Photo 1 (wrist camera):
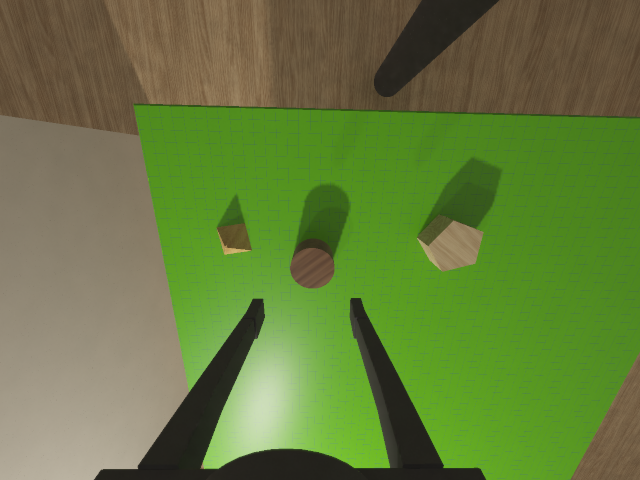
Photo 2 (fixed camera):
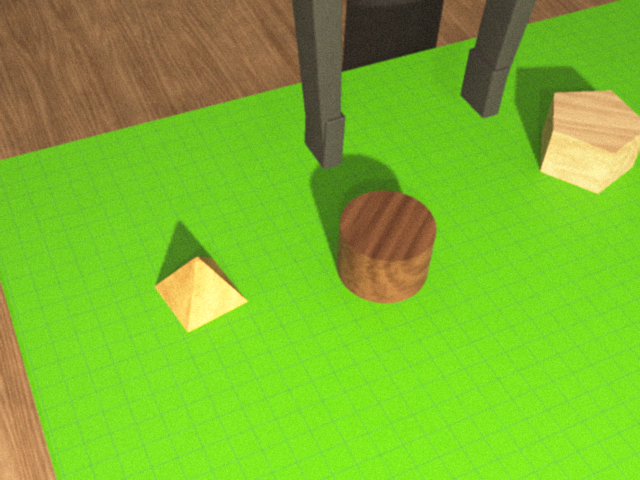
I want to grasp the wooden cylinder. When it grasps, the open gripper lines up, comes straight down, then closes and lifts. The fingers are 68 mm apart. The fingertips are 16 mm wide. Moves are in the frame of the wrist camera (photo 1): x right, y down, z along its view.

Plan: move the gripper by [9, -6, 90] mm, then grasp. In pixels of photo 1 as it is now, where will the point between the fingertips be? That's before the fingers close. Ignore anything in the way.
[318, 280]

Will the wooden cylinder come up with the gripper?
No.

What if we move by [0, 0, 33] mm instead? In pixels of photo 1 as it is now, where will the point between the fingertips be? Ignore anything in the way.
[309, 297]

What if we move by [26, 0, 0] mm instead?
[339, 308]
